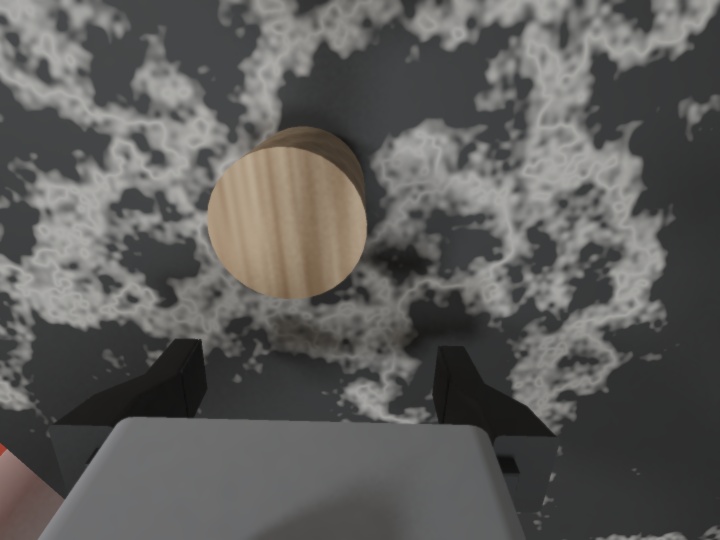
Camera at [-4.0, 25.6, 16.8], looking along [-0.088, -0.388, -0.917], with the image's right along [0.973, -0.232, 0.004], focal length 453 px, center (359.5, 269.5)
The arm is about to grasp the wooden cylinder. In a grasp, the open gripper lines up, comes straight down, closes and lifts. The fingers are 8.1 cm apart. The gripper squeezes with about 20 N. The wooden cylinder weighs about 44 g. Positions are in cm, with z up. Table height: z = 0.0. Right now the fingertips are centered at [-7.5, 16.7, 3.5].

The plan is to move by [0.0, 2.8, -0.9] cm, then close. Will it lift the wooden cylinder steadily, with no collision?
No

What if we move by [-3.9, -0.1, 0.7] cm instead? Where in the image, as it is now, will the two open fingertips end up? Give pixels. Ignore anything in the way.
[95, 401] and [329, 406]

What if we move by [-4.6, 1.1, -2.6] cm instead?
[107, 326] and [308, 332]

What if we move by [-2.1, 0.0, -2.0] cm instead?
[169, 345] and [374, 351]

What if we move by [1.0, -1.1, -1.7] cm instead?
[253, 356] and [458, 361]

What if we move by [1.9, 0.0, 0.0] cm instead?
[257, 353] and [489, 359]

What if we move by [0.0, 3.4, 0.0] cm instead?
[166, 278] and [417, 286]

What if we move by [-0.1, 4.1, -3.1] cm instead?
[187, 229] and [401, 236]
